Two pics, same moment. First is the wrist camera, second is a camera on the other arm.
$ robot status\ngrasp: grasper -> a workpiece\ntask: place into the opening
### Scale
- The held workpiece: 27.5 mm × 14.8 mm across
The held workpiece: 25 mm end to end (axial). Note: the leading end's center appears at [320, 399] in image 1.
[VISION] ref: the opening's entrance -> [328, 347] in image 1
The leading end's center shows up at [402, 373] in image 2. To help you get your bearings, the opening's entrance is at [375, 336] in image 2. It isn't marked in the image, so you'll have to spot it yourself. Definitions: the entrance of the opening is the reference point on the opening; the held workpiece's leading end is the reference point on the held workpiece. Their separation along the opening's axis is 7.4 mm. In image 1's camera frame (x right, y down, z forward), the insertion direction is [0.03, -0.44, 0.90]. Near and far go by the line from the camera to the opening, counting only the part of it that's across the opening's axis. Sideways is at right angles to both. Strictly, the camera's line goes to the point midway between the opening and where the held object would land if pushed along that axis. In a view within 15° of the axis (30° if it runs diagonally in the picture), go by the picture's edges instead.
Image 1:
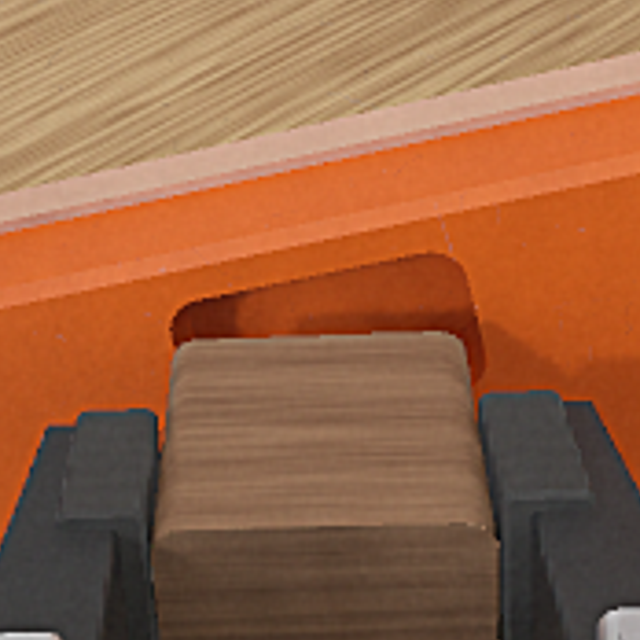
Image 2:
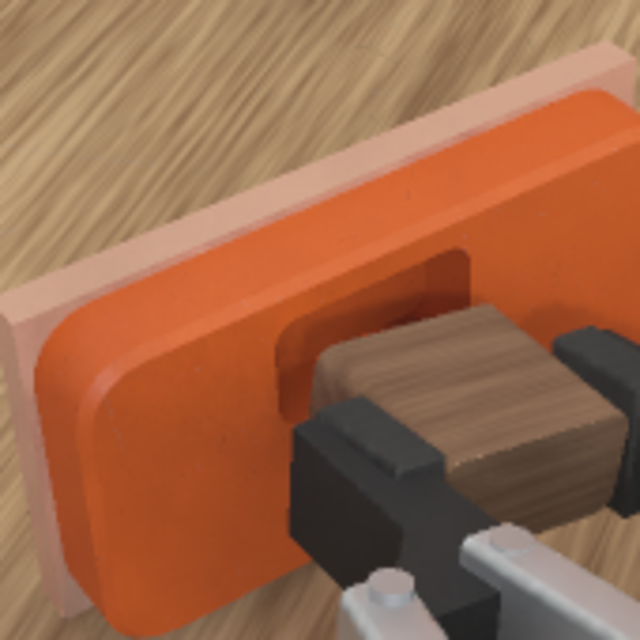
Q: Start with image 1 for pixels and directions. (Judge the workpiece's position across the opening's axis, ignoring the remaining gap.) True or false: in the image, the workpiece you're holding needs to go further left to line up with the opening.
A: False
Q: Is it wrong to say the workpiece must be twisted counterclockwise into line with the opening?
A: No
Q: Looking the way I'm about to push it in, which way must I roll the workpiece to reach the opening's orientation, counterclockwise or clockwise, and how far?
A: Counterclockwise, 11.1°.
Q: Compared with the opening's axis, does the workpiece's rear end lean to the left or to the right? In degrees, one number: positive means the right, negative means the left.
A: -0.2
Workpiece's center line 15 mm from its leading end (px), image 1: [323, 508]
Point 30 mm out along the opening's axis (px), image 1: [338, 565]
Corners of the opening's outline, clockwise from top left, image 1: [160, 307], [459, 245], [493, 386], [206, 441]
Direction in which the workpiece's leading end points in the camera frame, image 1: [0.04, -0.44, 0.90]
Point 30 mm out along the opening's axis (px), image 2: [523, 469]
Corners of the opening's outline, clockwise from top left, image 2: [272, 329], [470, 239], [471, 343], [281, 434]
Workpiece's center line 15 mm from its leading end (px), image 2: [475, 440]
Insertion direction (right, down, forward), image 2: [-0.51, -0.48, 0.71]
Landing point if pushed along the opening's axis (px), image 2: [368, 343]
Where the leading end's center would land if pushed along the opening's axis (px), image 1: [318, 353]
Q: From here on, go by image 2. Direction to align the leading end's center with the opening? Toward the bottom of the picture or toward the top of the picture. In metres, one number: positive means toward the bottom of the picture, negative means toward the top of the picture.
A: -0.0012
